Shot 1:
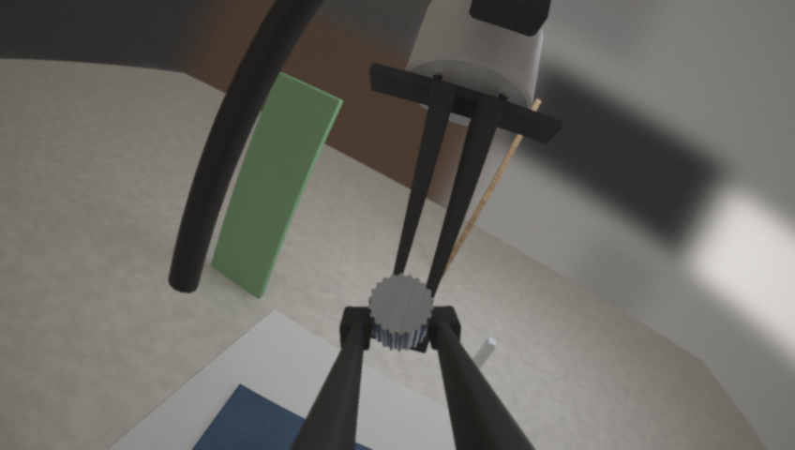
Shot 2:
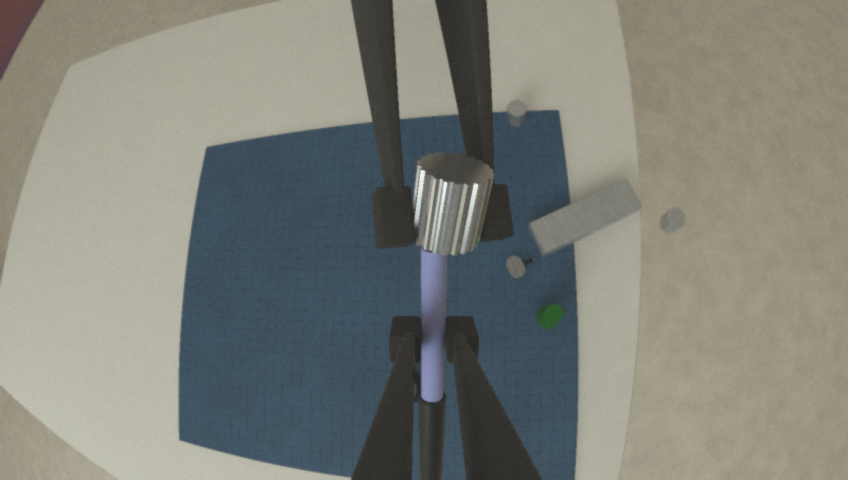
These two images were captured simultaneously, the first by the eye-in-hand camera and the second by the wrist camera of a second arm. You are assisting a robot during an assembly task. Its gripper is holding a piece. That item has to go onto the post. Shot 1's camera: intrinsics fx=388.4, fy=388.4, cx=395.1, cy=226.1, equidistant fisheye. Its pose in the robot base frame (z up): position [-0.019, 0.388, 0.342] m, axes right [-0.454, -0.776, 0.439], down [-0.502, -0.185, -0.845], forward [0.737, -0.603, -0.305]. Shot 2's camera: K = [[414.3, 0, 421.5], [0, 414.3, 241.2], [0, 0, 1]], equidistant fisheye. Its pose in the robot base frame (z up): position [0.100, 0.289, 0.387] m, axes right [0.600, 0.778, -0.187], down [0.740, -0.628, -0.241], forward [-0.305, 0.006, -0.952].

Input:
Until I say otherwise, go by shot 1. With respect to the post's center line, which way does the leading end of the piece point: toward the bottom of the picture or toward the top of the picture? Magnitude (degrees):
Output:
Down, 16 deg

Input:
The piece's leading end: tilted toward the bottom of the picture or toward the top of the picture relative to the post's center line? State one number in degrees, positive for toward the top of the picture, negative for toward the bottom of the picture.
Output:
-16

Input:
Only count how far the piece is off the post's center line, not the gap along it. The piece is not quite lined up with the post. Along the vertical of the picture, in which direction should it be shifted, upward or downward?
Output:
Downward

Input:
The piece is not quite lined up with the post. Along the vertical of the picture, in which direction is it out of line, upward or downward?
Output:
Upward

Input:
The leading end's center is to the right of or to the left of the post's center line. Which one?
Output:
Left

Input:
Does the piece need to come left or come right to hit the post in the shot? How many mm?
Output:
Right, 2 mm

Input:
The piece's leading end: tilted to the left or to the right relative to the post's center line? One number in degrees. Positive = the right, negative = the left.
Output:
2

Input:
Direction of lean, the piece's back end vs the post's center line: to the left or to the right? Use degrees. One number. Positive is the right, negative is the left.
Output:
-2

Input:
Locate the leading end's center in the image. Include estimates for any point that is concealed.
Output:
(399, 324)

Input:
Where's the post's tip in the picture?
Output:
(403, 334)

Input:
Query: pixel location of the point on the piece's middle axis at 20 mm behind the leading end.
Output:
(400, 305)

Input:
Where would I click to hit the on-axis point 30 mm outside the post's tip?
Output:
(410, 333)

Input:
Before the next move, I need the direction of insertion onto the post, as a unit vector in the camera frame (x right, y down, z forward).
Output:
[-0.05, 0.28, 0.96]

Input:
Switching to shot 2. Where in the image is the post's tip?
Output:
(434, 248)

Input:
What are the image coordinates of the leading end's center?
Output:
(444, 234)

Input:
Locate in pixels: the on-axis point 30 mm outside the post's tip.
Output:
(435, 151)

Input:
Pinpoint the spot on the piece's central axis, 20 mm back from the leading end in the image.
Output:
(454, 173)

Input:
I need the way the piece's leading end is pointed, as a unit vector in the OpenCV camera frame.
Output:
[-0.11, 0.82, 0.56]

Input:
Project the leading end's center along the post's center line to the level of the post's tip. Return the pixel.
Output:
(444, 251)

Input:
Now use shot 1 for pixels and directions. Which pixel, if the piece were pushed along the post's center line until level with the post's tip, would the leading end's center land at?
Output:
(398, 324)
